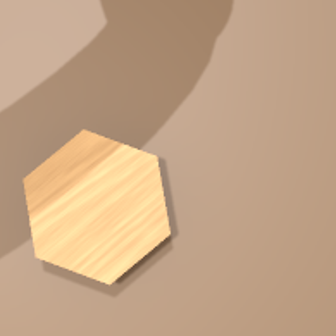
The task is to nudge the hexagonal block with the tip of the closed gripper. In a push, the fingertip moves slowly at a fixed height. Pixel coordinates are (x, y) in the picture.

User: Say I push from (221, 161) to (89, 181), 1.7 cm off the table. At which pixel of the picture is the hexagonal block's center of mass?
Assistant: (97, 206)

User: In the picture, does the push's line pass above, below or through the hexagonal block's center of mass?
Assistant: Above it

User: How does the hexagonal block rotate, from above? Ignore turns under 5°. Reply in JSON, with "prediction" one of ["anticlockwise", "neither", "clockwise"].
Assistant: {"prediction": "anticlockwise"}
